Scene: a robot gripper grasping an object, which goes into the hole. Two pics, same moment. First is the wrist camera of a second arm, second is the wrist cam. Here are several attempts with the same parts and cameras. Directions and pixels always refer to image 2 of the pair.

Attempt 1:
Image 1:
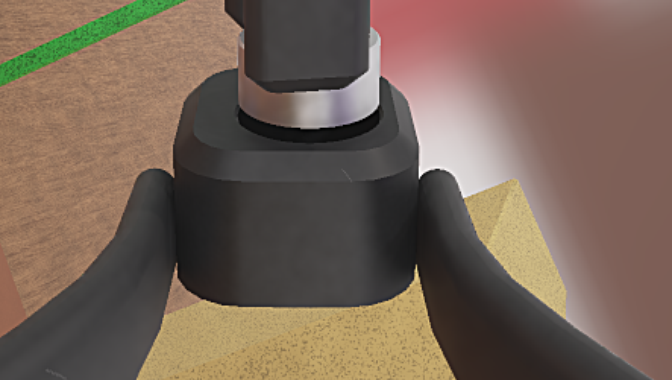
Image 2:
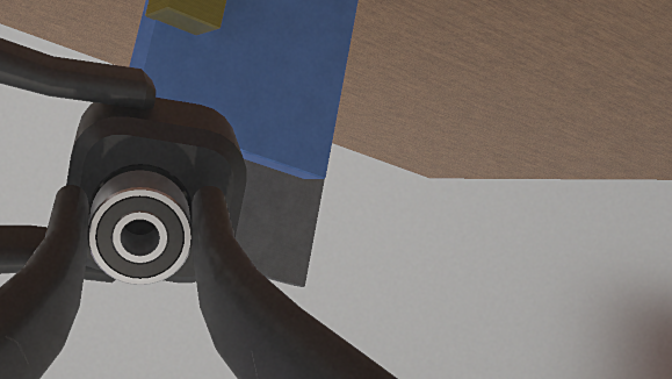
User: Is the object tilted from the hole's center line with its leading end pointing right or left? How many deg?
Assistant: 0°
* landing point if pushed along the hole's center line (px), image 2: (140, 213)

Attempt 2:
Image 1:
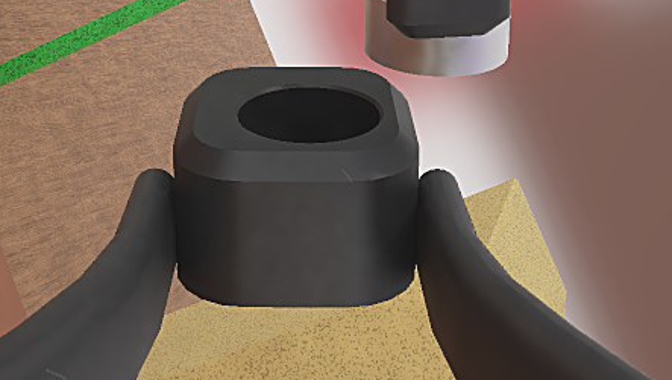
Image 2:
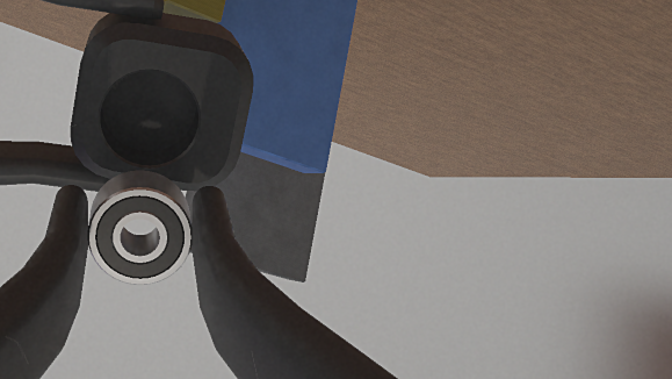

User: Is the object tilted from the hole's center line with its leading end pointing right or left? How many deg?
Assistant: 0°
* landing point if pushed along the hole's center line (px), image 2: (140, 200)

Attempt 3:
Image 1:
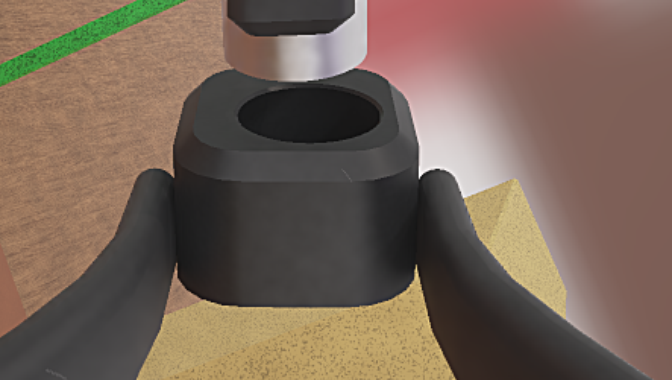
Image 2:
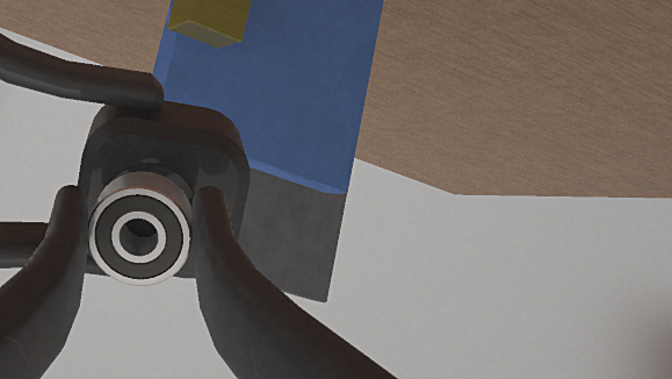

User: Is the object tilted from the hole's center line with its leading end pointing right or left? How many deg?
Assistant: right, 4°
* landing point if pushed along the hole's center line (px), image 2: (144, 201)
